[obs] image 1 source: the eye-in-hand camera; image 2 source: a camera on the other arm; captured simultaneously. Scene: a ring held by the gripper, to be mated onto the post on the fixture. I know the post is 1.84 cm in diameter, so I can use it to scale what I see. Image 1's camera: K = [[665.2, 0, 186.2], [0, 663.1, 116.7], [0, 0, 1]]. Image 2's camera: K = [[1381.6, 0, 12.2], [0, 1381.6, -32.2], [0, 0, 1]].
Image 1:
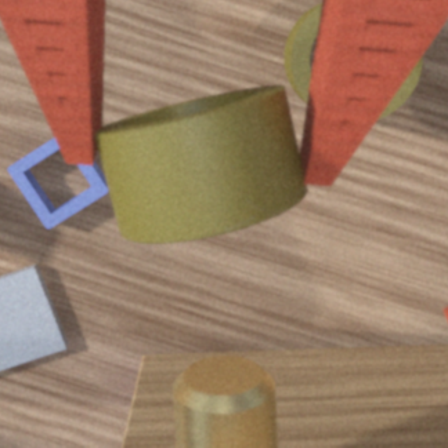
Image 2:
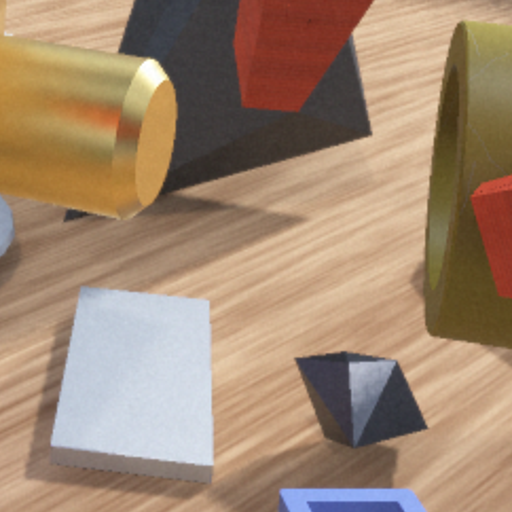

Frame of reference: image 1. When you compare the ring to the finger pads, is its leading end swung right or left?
Right

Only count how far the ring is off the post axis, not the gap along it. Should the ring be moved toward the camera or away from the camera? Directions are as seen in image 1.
away from the camera

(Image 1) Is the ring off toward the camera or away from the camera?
toward the camera

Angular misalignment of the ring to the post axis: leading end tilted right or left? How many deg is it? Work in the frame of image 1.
Right, 10°

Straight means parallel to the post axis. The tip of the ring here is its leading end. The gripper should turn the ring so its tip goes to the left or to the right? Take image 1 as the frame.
So the tip goes to the left.
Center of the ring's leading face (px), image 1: (213, 209)
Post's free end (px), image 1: (223, 374)
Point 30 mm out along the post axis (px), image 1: (213, 211)
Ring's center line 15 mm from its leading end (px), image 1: (193, 124)
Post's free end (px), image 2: (156, 142)
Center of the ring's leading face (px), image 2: (443, 176)
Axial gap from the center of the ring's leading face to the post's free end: 3.10 cm
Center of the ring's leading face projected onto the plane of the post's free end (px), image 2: (158, 123)
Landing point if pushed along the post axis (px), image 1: (223, 380)

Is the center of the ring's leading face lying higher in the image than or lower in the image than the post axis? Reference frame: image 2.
Higher

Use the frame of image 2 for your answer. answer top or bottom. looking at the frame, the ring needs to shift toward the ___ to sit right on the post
bottom

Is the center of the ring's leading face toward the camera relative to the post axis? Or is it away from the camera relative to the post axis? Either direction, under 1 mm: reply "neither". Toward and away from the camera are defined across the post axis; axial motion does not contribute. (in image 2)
neither

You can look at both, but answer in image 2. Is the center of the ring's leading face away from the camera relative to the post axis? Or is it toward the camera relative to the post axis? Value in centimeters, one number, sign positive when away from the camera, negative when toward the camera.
-0.07
